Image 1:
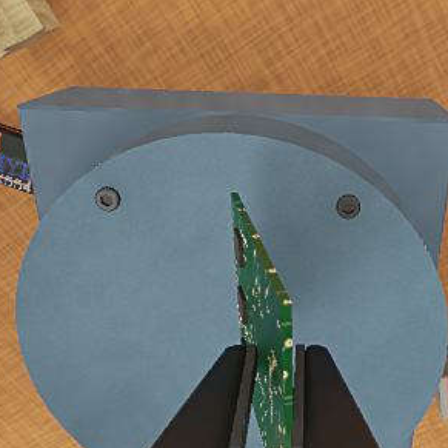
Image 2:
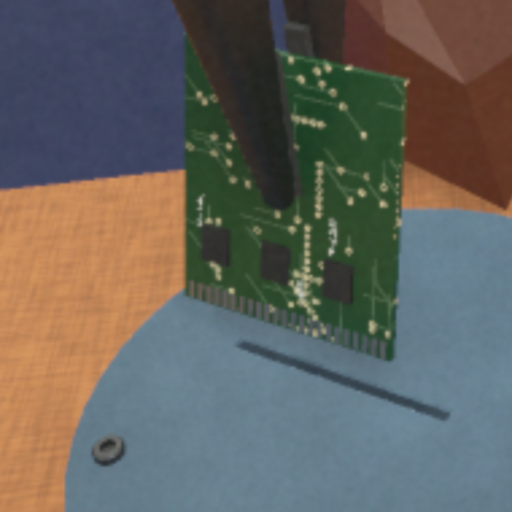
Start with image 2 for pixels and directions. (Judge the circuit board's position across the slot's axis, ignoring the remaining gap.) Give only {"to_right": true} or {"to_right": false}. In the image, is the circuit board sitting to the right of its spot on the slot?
{"to_right": false}
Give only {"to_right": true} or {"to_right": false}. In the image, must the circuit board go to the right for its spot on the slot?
{"to_right": true}
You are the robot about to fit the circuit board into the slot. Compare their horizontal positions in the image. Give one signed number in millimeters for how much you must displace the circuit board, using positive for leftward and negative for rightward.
-8.6 mm
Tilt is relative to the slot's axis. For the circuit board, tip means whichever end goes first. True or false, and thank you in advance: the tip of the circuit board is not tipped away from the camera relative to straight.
True
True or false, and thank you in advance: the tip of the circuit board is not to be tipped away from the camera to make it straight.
False
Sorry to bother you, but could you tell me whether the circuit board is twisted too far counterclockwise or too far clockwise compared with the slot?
Counterclockwise
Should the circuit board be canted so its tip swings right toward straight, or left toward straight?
Right
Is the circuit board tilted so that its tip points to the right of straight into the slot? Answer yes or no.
no
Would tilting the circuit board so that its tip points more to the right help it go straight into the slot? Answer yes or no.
yes
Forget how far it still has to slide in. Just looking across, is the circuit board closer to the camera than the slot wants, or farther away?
farther away
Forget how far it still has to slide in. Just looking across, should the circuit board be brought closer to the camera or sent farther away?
closer
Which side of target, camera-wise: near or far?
Far.
